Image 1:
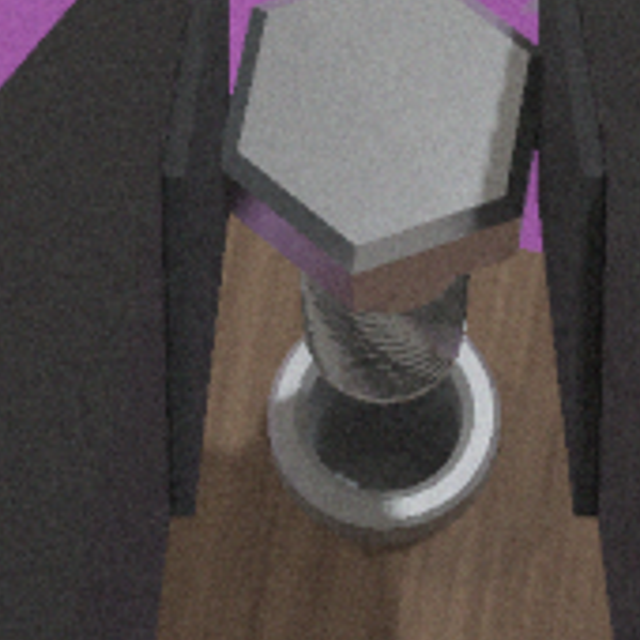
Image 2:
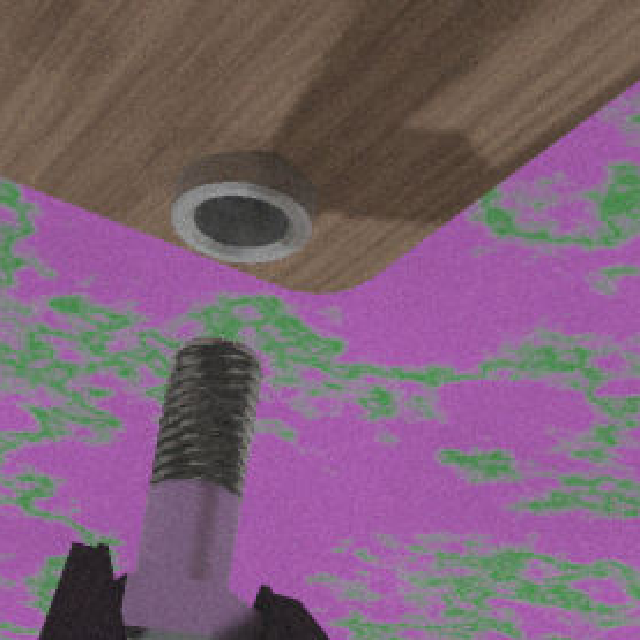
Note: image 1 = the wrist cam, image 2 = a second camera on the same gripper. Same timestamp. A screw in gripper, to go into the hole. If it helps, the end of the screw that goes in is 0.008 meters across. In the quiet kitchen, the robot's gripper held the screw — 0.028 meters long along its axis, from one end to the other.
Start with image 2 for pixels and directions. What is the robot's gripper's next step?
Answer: It's lined up and straight, so guide it straight in.
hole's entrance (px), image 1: (384, 411)
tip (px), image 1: (384, 329)
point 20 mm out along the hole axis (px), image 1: (384, 282)
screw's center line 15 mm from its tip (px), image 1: (384, 218)
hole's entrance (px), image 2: (239, 227)
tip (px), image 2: (217, 358)
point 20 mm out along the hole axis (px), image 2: (205, 432)
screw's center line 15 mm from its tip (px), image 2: (191, 518)
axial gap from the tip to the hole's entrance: 13.0 mm
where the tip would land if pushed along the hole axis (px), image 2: (239, 227)
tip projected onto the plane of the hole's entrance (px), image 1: (384, 409)
